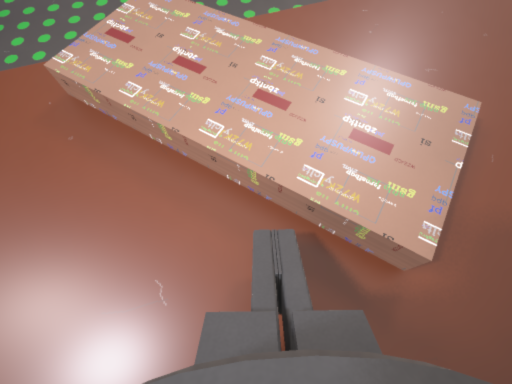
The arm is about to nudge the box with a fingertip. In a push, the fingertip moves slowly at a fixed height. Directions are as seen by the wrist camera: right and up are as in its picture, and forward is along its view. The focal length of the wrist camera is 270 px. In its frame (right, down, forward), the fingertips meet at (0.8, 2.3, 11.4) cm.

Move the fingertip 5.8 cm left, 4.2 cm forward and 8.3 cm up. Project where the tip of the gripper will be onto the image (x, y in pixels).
(168, 89)

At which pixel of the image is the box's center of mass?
(248, 97)

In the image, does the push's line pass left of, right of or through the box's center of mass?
Left of it

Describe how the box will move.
It slides, and turns clockwise by about 10° (seen from above).

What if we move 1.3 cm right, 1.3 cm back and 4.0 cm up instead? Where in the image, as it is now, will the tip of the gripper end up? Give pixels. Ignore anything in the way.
(311, 146)
